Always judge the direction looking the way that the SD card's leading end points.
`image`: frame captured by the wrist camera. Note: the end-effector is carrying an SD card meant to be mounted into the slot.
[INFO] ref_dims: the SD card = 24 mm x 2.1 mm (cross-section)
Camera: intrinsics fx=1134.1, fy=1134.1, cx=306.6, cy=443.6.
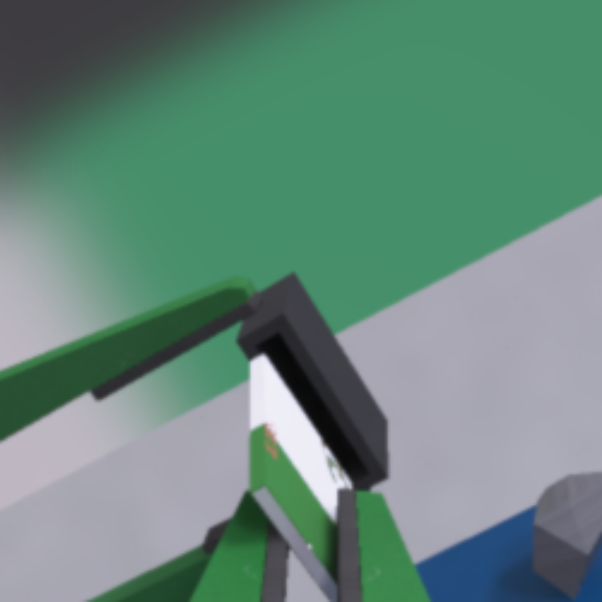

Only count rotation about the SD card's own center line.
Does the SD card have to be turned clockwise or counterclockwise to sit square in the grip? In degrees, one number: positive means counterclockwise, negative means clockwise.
-31
